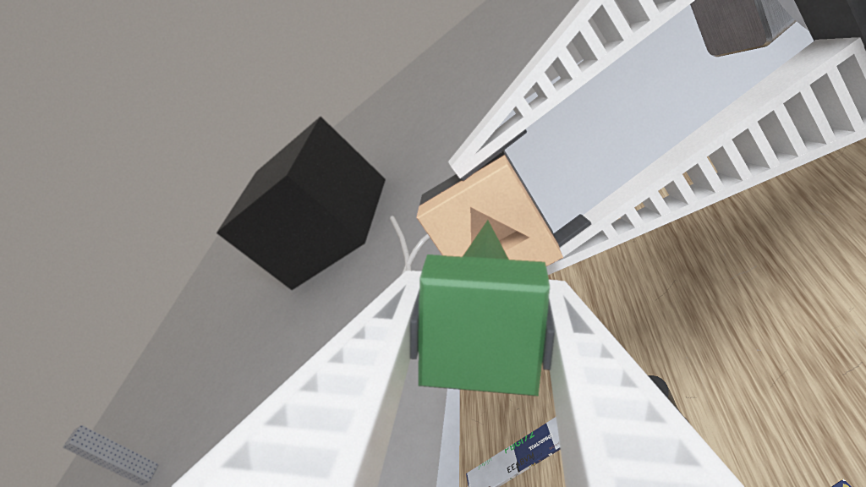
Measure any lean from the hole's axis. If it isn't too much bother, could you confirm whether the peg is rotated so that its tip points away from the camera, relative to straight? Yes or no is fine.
Yes
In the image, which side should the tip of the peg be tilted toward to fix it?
Left
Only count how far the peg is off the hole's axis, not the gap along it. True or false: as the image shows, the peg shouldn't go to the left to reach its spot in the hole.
True
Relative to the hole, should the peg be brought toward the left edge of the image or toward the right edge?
It should be brought toward the right edge.
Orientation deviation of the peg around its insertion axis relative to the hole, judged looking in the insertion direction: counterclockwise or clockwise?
clockwise
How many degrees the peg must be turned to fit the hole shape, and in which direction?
34° counterclockwise
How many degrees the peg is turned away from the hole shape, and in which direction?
34° clockwise
